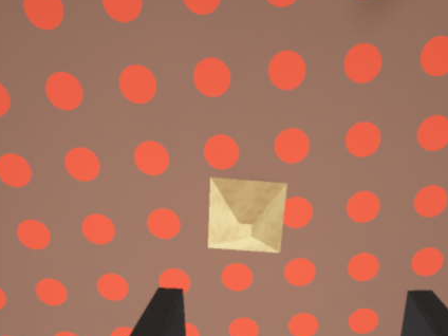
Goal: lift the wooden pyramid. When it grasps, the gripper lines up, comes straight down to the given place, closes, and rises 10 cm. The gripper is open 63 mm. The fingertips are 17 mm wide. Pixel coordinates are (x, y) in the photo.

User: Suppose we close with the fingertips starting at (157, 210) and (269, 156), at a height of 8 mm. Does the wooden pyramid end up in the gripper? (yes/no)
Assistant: no
